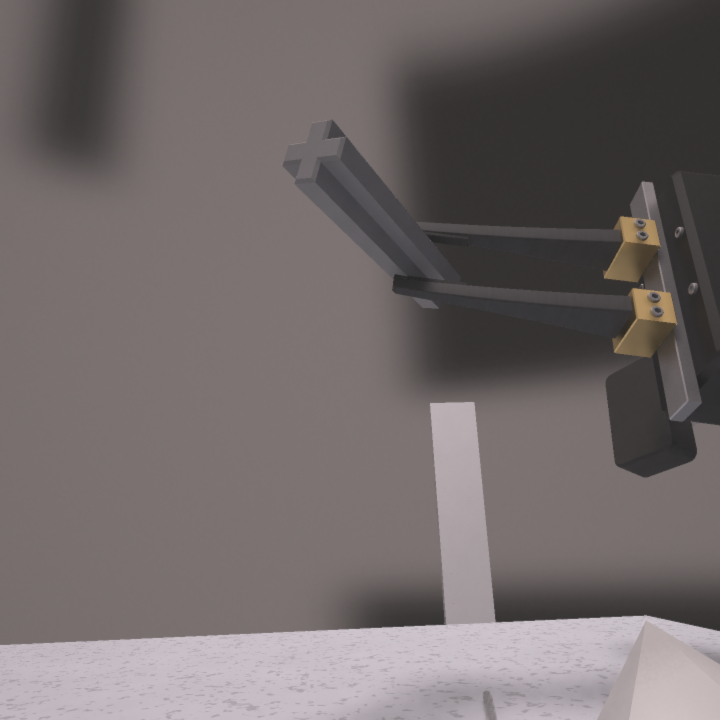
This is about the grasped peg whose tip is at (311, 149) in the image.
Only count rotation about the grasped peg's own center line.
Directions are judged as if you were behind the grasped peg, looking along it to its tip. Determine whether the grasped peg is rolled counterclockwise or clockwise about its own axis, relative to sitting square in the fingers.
counterclockwise
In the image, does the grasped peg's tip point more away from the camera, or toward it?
toward
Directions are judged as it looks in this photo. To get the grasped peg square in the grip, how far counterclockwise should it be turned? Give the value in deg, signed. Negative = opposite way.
15
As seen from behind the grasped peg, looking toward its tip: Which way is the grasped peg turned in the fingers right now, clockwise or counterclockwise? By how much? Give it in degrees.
15° counterclockwise
